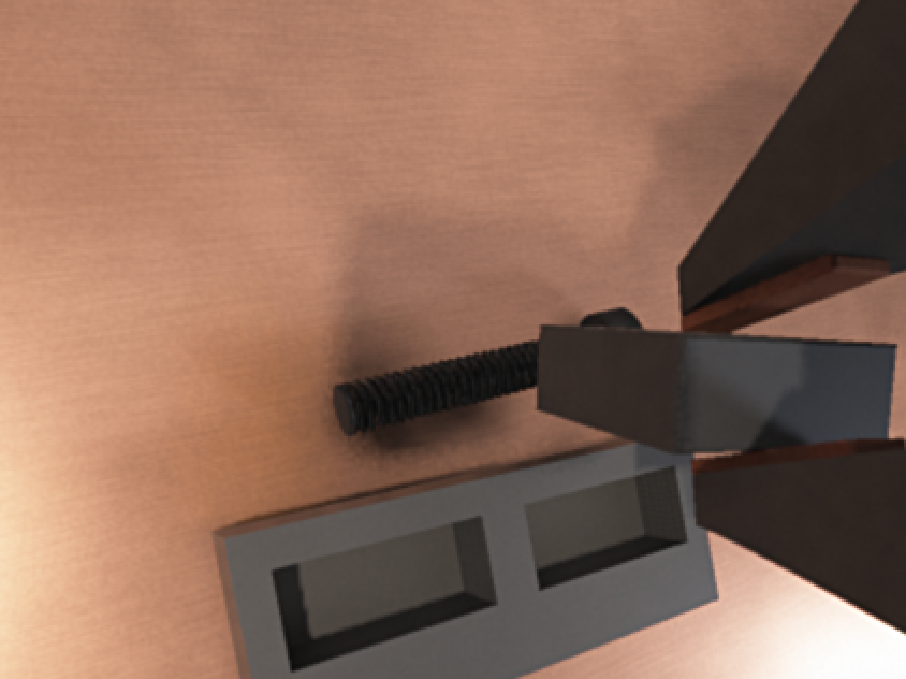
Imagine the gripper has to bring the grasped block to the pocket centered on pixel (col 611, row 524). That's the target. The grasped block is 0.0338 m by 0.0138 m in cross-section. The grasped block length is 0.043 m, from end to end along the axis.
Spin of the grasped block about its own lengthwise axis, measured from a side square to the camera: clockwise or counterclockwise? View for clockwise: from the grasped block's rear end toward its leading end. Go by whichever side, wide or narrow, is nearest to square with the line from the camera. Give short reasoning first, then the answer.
Across its leading end, its midline runs from (626, 406) to (630, 331)
Square to the camera, that would run from (622, 405) to (634, 331)
So it's rolled about 7° counterclockwise
Answer: counterclockwise
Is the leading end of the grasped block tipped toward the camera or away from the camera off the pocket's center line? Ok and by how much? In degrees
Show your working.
If it were straight, the grasped block would be seen about 35° from end-on
It's seen about 29° from end-on
Its rear end leans 35 - 29 = 6° toward the camera, so its leading end points away from the camera
Answer: away, 6°
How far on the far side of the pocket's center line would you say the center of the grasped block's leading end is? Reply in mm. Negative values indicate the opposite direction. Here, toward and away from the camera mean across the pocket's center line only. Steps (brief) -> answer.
Leading end at (628, 369), pocket at (611, 524)
Gap along the axis ≈ 23.8 mm
Pushed straight in, it lands at (560, 382)
Its miss has a component of 46.3 px toward the camera
Scale that way ≈ 4.29 px/mm
Offset = 46.3 / 4.29 = 10.8 mm
Answer: -10.8
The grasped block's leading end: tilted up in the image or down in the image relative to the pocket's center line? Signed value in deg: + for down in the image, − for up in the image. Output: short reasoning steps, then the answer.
Leading end at (628, 369)
30 mm back along its center line: (734, 385)
If it were straight, that would be at (750, 345)
The difference has a component of 40.9 px down in the image
At about 7.24 px/mm, that's 40.9 / 7.24 = 5.6 mm
Its rear end leans asin(5.6 / 30) = 11° that way, so its leading end points up in the image
Answer: -11
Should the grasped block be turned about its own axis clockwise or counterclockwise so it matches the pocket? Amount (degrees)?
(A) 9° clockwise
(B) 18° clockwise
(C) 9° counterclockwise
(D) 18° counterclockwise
C
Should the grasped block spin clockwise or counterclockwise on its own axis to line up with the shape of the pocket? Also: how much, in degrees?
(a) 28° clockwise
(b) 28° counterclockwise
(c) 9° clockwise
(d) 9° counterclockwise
d
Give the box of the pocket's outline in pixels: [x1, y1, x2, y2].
[523, 465, 688, 591]
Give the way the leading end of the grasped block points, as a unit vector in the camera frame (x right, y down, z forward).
[-0.44, -0.13, 0.89]
